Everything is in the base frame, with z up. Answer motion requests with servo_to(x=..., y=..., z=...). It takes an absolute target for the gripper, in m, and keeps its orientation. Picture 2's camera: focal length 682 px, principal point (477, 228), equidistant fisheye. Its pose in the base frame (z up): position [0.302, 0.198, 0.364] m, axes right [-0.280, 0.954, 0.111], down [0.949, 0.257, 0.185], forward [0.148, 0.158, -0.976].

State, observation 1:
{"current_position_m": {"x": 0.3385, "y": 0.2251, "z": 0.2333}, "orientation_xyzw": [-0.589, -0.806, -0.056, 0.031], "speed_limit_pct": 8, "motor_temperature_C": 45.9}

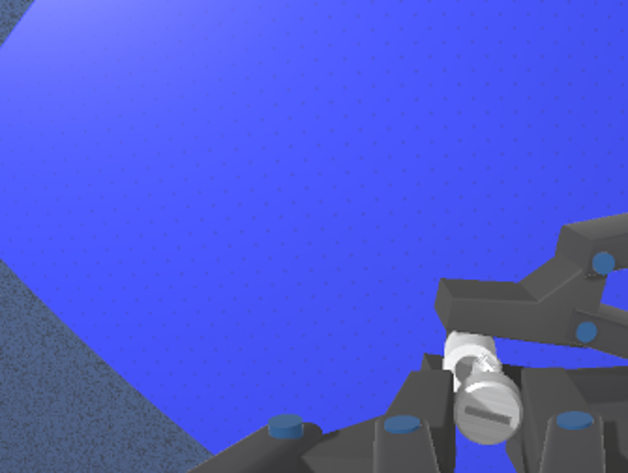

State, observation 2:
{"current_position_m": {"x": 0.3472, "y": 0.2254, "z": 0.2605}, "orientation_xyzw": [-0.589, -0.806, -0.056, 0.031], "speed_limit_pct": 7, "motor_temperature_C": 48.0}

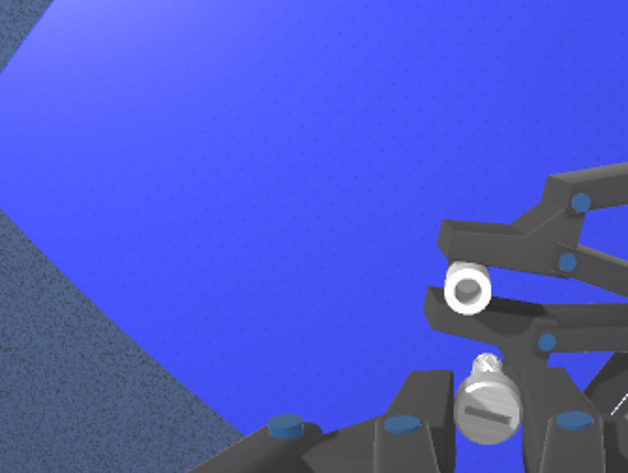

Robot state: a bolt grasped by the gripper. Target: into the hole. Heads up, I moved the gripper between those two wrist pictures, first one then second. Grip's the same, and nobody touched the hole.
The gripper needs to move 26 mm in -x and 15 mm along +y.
servo_to(x=0.3212, y=0.2404, z=0.2605)

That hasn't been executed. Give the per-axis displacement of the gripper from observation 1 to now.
{"x": 0.0087, "y": 0.0003, "z": 0.0272}
